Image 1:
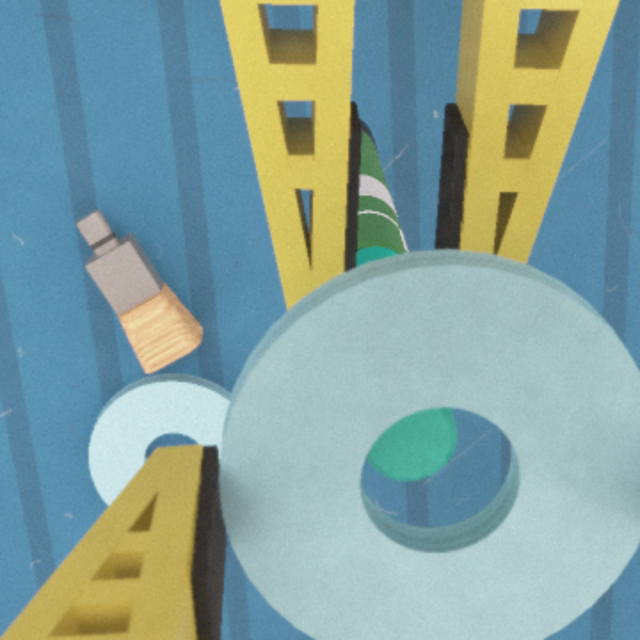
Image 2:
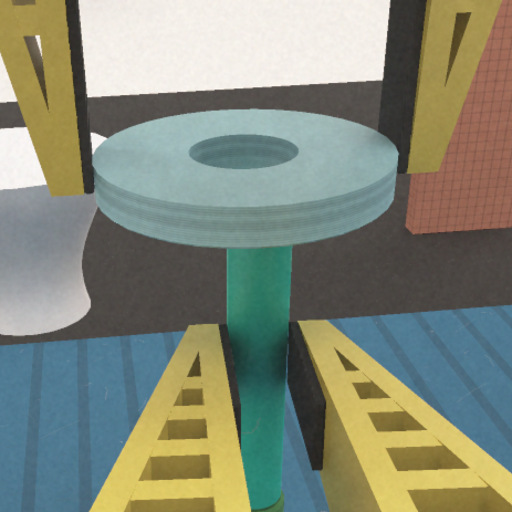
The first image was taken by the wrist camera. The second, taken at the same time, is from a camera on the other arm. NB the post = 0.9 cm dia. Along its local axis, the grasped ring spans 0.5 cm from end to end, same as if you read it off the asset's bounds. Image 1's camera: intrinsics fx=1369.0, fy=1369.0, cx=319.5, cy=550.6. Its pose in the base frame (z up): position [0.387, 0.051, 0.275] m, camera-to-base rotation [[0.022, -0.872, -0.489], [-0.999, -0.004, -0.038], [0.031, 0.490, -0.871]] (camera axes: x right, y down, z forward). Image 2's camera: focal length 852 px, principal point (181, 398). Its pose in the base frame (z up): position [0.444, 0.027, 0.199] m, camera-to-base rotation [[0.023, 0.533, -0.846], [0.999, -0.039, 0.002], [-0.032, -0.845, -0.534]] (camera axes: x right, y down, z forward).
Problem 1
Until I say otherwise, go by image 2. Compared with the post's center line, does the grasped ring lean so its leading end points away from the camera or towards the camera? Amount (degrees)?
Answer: 0.0°
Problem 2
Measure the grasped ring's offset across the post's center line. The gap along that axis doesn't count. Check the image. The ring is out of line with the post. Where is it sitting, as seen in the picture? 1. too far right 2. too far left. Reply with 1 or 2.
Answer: 2
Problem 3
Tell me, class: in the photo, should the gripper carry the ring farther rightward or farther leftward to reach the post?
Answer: It should carry it farther rightward.
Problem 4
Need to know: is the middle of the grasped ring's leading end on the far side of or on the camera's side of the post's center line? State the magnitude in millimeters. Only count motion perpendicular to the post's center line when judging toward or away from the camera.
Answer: 1.1 mm to the far side
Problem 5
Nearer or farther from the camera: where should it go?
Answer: nearer
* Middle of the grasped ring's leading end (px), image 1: (434, 458)
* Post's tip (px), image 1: (409, 440)
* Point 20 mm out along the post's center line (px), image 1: (431, 539)
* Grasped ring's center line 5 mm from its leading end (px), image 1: (440, 481)
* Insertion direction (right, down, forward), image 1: [-0.03, -0.47, 0.88]
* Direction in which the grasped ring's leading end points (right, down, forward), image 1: [-0.03, -0.47, 0.88]
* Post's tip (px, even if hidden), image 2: (260, 201)
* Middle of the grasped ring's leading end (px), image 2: (243, 189)
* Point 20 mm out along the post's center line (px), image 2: (264, 41)
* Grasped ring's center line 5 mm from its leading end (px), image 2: (243, 151)
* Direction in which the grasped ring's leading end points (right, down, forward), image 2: [0.03, 0.83, 0.56]
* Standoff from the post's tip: 1.3 mm
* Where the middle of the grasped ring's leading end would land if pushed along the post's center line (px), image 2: (242, 198)
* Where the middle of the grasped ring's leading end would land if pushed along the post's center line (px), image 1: (432, 453)
